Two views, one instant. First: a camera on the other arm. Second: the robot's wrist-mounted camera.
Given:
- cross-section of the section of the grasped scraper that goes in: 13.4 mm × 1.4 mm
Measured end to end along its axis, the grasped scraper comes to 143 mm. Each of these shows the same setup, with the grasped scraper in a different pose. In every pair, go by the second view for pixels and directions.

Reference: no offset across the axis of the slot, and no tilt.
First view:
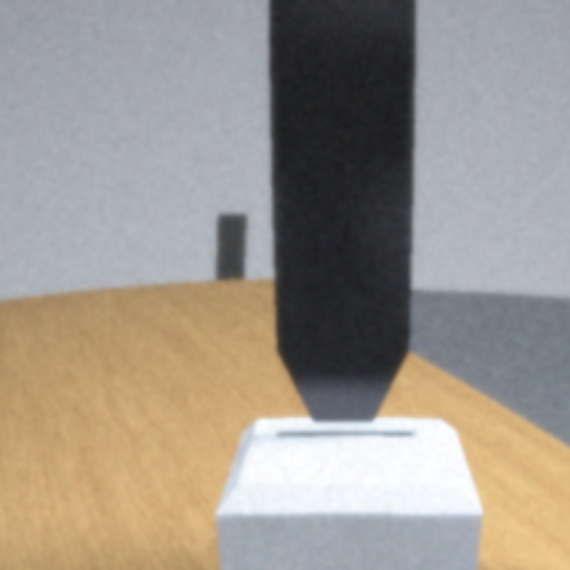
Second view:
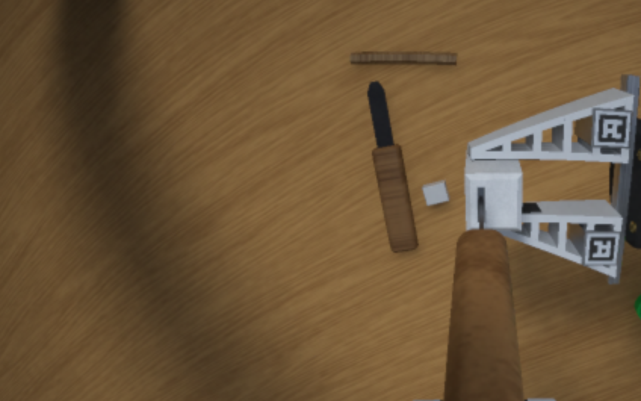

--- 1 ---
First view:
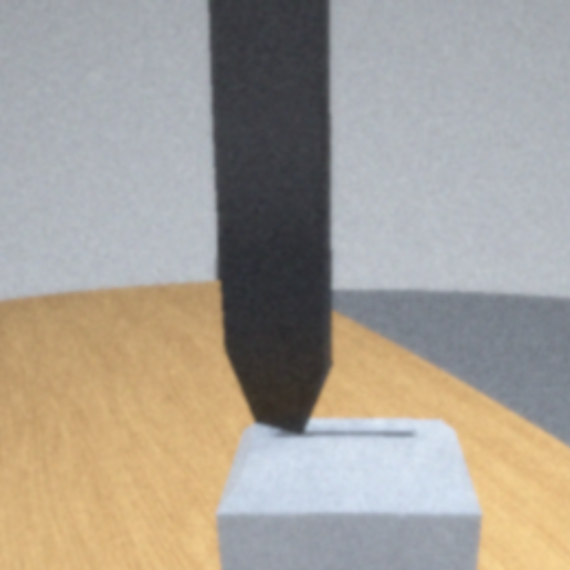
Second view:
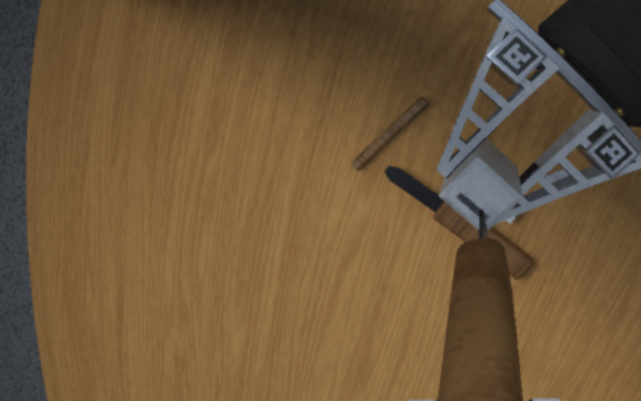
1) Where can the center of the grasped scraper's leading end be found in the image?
[484, 219]
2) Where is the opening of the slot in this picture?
[472, 207]

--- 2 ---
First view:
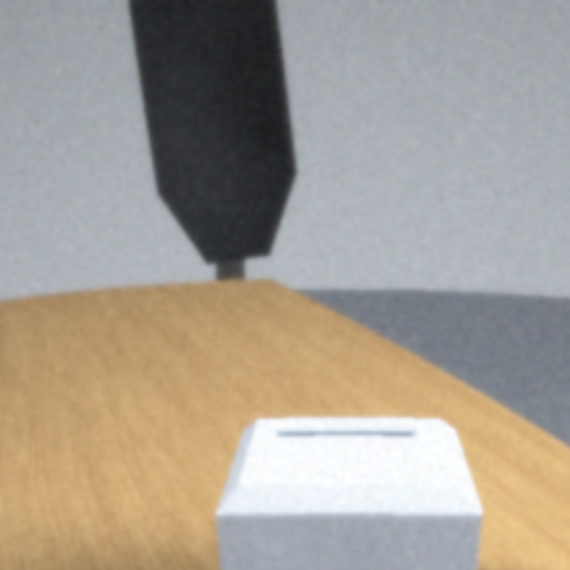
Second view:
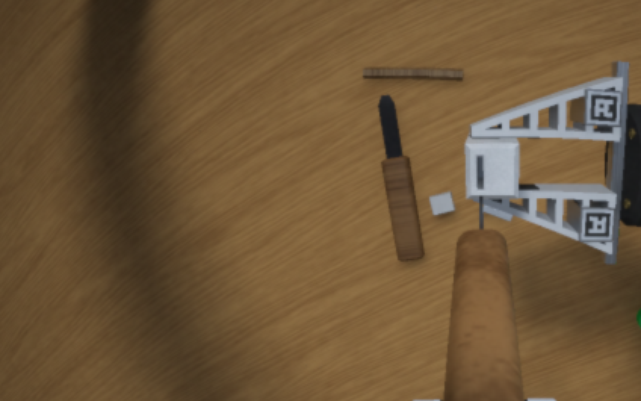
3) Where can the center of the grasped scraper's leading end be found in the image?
[481, 206]
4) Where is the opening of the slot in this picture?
[480, 173]

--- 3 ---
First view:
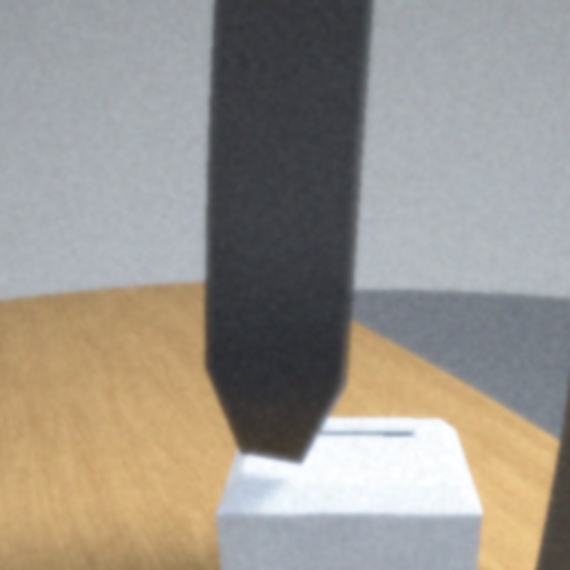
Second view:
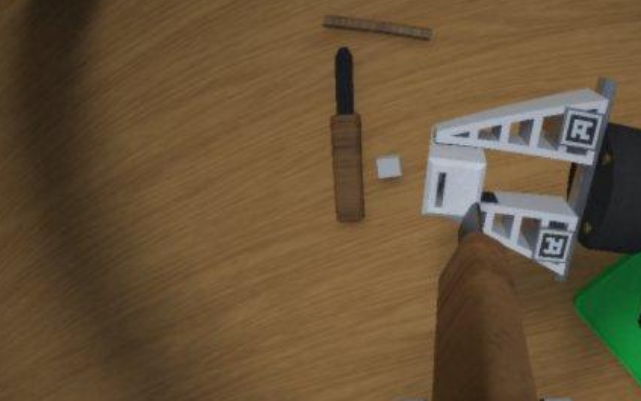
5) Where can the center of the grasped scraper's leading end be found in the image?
[468, 211]
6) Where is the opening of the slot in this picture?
[440, 191]

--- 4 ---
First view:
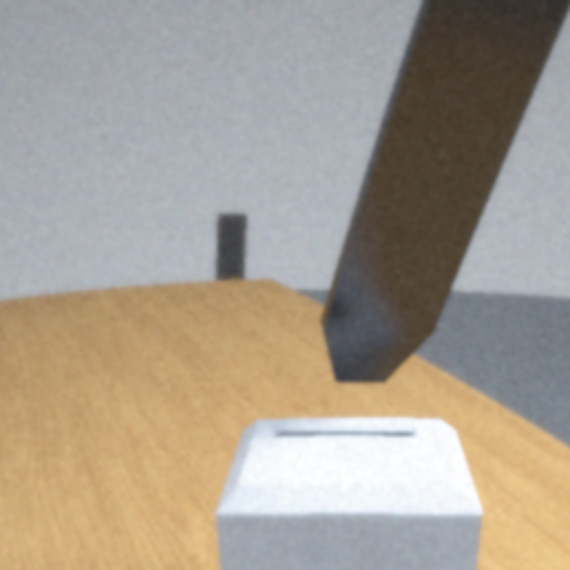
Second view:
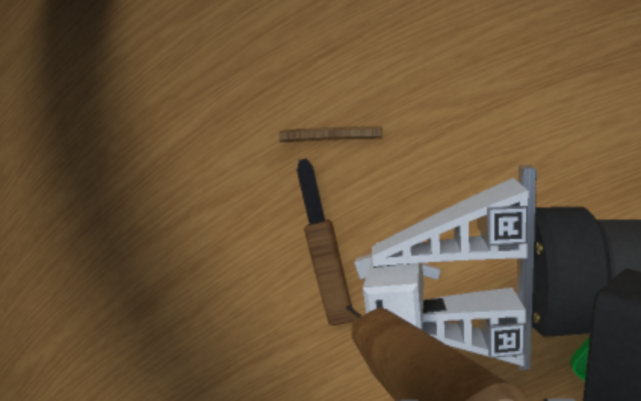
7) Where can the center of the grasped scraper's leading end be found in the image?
[351, 317]
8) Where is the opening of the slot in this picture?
[380, 317]
